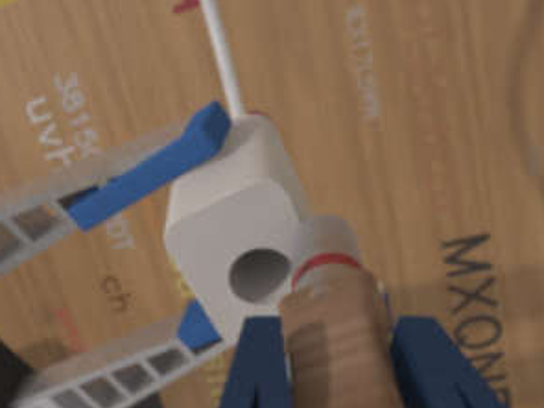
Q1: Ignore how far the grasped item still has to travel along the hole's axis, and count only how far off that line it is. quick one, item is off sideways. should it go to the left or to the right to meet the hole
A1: to the left

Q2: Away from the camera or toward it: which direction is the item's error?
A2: Toward the camera.

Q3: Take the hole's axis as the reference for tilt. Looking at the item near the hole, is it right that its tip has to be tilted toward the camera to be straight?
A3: Yes

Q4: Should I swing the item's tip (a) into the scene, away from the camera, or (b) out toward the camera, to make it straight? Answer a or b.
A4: b

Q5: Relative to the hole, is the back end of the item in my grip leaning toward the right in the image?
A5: No

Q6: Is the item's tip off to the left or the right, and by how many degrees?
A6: The right, 3.6°
